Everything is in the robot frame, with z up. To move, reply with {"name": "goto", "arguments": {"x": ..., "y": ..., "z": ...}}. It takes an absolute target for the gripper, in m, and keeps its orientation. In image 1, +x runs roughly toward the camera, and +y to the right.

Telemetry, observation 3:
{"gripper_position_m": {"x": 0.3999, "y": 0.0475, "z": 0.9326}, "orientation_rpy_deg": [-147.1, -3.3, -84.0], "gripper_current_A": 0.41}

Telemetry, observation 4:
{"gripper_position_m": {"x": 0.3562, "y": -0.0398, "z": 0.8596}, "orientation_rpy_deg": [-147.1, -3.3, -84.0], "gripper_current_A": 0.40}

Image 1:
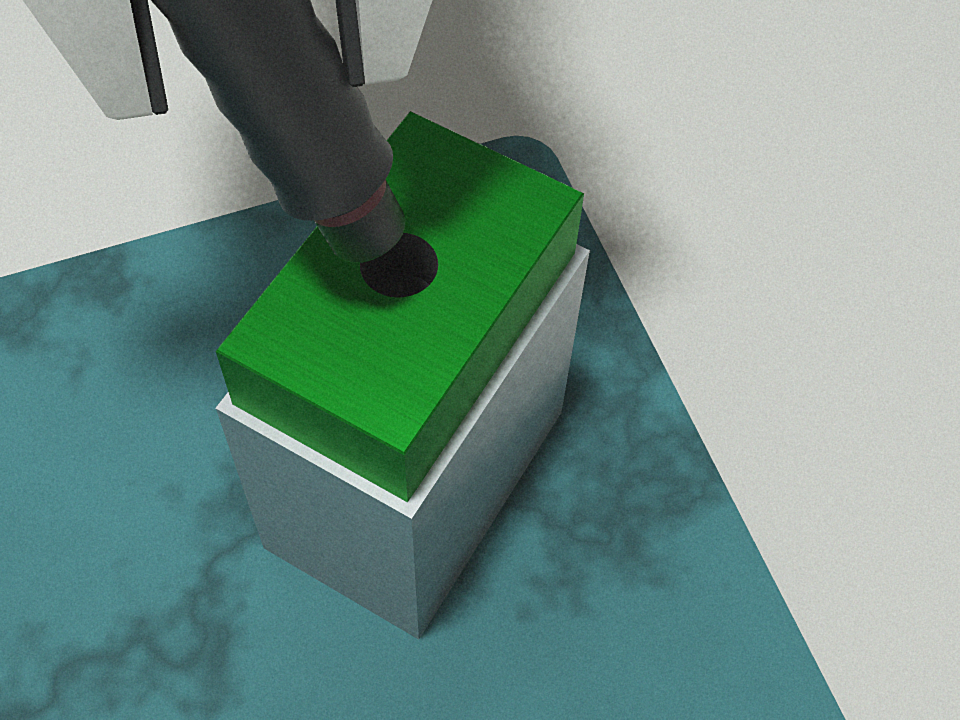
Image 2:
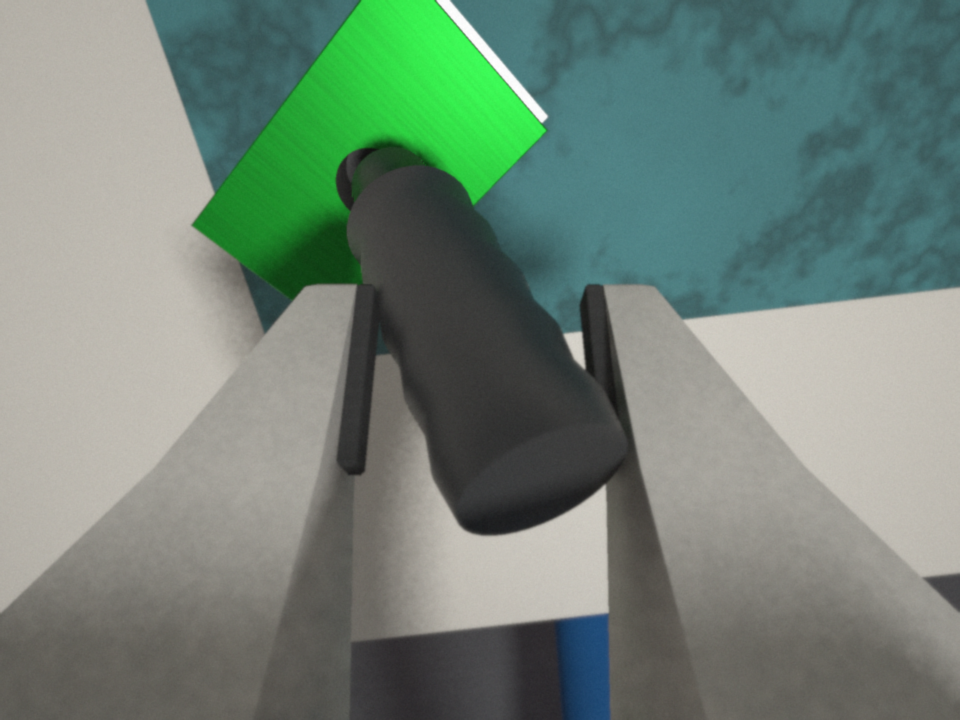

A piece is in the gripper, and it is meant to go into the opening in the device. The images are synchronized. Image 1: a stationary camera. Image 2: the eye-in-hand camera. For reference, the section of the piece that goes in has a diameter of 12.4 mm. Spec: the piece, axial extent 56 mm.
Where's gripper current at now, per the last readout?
0.40 A

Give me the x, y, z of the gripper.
{"x": 0.3562, "y": -0.0398, "z": 0.8596}

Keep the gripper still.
{"name": "goto", "arguments": {"x": 0.3562, "y": -0.0398, "z": 0.8596}}

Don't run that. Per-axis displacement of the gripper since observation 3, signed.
{"x": -0.0437, "y": -0.0873, "z": -0.0730}
